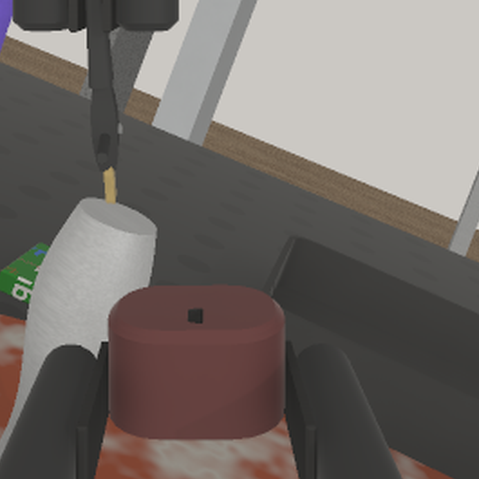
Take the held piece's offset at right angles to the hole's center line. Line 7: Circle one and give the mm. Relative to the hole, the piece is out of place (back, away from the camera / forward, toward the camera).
Back, away from the camera, 8.1 mm
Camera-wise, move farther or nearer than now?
Nearer
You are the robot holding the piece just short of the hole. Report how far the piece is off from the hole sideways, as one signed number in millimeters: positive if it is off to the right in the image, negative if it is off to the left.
-13.1 mm
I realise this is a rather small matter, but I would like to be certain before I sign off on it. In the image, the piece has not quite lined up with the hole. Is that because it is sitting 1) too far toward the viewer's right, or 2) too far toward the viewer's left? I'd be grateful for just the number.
2
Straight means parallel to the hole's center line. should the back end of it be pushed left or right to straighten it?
right
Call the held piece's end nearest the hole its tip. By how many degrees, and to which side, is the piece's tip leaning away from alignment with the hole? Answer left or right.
4 degrees, right
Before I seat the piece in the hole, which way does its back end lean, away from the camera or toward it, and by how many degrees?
Toward the camera, by 5 degrees.
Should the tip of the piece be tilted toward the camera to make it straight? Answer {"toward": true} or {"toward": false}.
{"toward": true}
